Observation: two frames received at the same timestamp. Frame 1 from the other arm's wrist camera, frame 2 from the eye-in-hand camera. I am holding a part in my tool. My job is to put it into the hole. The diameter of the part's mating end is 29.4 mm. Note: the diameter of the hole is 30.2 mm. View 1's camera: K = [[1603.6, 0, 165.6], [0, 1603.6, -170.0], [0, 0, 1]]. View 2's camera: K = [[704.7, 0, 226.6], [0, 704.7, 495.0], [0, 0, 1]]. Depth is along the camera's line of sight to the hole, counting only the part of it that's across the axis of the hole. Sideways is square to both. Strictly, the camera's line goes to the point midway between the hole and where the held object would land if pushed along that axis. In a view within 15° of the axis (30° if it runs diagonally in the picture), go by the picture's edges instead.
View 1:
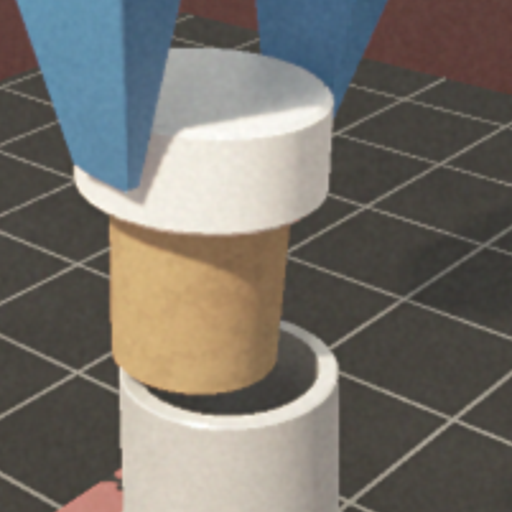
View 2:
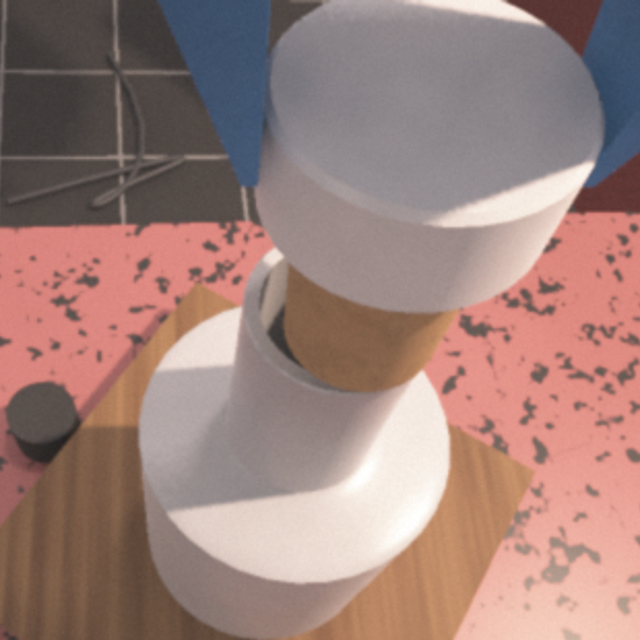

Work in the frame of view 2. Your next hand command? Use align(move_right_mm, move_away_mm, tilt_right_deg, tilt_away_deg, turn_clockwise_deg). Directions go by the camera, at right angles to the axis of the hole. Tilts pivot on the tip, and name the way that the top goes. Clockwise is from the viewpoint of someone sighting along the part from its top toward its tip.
align(-4.5, 3.8, 4, 0, 0)
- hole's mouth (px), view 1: [228, 365]
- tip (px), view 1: [194, 350]
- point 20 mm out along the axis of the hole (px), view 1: [226, 253]
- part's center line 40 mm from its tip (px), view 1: [204, 121]
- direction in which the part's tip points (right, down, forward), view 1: [-0.04, 0.98, 0.18]
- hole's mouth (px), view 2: [340, 308]
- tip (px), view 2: [360, 326]
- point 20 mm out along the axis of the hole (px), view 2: [368, 230]
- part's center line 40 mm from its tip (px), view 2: [420, 132]
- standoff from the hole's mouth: 1.9 mm
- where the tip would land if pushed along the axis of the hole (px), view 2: [357, 332]
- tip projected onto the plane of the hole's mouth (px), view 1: [194, 360]

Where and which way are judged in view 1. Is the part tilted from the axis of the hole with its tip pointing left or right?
left

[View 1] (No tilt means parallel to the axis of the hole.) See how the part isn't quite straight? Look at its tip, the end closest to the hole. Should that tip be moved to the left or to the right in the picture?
Right

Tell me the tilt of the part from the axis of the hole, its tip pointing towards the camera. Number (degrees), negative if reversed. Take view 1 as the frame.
1
